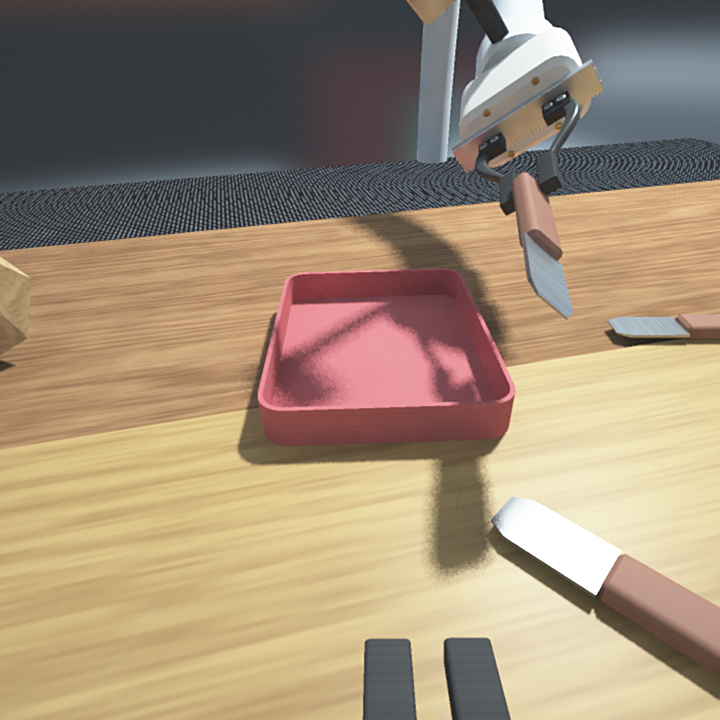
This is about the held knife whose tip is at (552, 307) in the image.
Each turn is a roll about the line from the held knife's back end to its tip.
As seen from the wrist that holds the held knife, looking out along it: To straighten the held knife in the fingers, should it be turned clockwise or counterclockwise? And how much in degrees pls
counterclockwise, 16 deg
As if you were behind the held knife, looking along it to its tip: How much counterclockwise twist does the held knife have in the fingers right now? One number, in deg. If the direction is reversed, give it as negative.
-16
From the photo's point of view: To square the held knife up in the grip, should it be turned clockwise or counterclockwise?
clockwise
